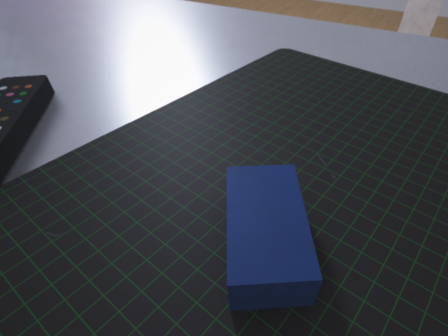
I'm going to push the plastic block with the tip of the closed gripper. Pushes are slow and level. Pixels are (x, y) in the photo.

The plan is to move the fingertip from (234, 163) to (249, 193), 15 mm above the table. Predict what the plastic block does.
It slides along with almost no turn.
